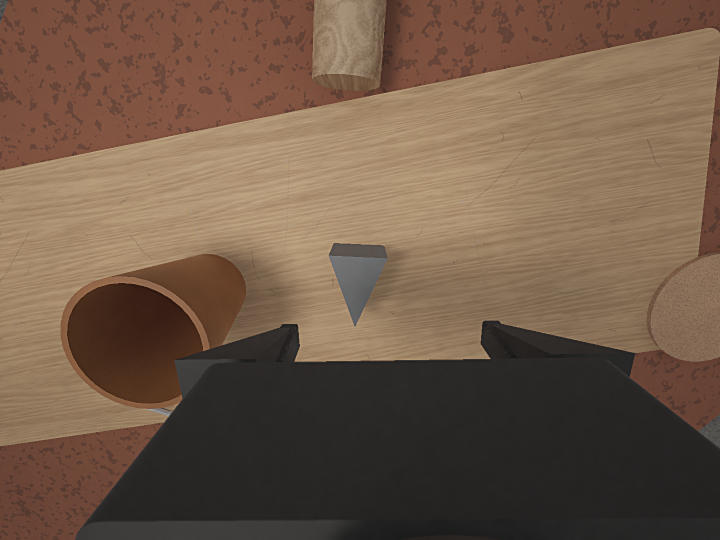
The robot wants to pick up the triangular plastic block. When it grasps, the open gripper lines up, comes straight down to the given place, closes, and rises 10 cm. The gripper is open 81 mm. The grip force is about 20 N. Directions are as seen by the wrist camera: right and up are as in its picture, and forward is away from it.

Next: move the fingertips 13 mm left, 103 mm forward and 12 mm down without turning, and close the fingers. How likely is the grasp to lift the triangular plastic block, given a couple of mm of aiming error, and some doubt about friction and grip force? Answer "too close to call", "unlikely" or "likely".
unlikely

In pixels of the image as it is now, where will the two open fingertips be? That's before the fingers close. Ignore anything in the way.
(306, 325) and (414, 323)
